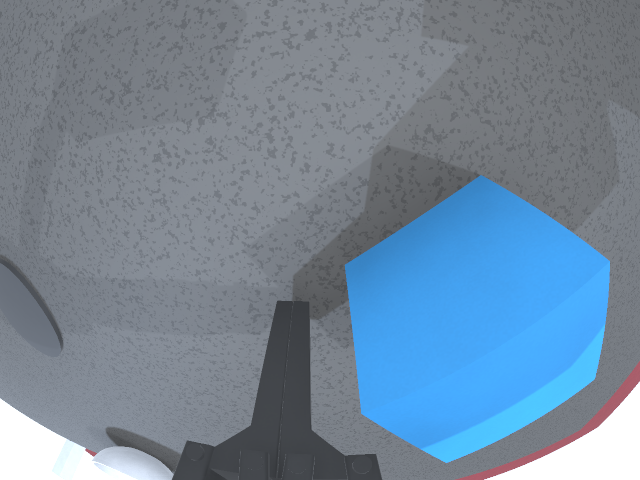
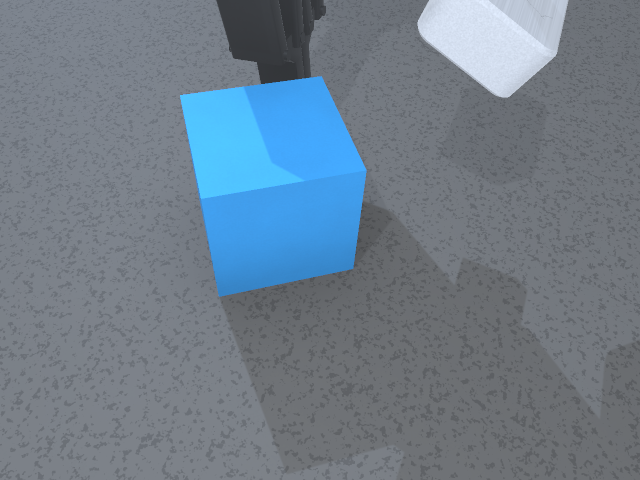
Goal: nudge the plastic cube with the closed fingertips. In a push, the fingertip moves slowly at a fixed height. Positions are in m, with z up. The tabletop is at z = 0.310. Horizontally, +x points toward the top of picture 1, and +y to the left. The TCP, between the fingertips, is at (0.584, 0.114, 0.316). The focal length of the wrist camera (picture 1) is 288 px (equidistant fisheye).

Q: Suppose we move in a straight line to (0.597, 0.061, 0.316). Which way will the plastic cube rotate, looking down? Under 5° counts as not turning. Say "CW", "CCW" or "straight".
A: straight

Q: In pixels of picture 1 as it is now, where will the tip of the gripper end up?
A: (434, 291)

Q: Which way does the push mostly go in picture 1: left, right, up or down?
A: right

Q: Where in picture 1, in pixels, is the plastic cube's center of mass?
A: (476, 326)

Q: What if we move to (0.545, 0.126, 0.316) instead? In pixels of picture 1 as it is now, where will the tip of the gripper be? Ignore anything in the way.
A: (274, 376)
